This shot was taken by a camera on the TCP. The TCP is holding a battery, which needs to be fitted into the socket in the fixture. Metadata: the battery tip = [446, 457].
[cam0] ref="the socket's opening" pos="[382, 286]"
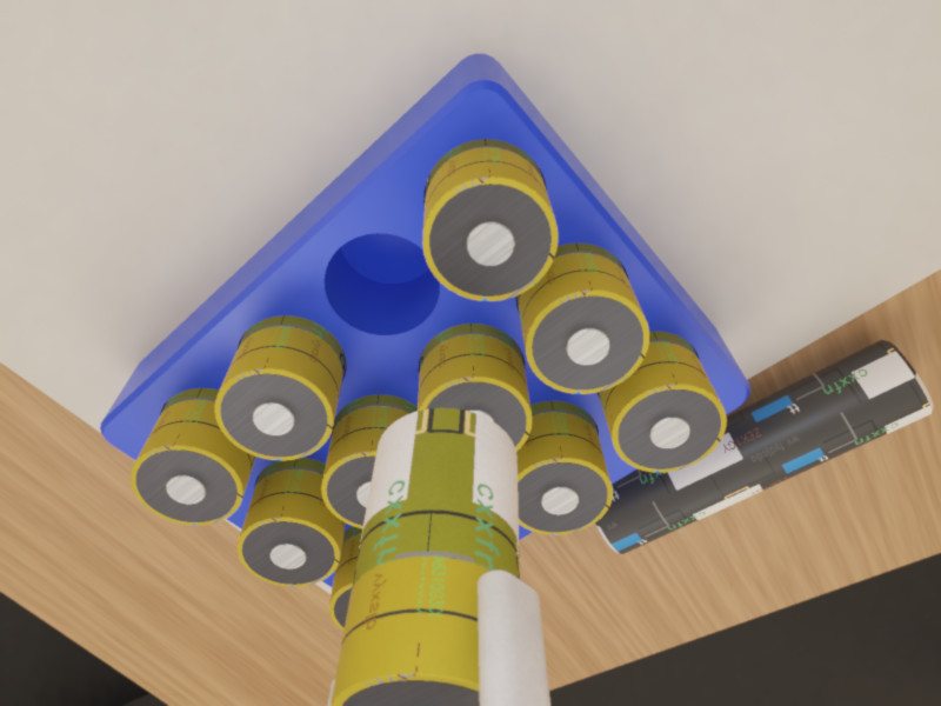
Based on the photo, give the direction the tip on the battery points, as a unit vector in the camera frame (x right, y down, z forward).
[0.04, -0.62, 0.78]
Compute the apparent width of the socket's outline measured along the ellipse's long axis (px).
116
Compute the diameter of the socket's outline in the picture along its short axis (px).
101
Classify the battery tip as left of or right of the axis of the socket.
Right
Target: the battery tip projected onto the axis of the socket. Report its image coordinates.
[362, 411]
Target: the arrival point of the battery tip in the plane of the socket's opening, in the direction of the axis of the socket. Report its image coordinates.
[447, 326]
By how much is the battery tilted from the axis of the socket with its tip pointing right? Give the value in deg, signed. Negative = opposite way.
3
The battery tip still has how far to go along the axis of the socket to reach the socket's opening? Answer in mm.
59 mm
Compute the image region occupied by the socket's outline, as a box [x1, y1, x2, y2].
[324, 233, 439, 335]
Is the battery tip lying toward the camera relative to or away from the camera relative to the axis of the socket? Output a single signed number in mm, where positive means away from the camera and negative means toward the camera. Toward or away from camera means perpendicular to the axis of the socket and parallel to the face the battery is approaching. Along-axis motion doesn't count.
12
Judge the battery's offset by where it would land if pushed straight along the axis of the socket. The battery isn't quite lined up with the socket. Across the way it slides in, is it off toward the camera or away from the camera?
away
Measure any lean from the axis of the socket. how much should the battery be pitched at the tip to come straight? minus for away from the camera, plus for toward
-6°
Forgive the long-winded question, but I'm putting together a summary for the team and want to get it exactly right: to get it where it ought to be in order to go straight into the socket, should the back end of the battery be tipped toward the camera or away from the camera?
Toward
